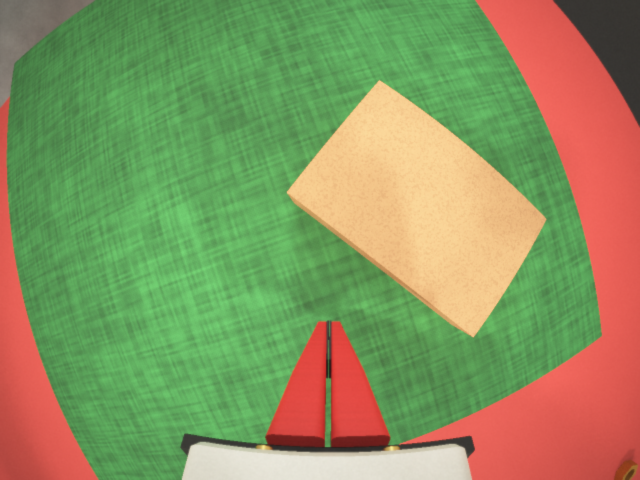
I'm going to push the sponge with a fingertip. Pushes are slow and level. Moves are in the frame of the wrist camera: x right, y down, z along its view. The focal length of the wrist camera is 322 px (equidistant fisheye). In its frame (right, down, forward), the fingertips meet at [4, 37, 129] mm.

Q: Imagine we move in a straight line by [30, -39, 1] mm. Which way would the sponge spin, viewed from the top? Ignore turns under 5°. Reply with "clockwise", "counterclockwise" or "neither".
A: neither

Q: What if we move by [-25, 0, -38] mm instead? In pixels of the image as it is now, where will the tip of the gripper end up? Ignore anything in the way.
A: [249, 363]

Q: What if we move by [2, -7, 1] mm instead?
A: [333, 313]
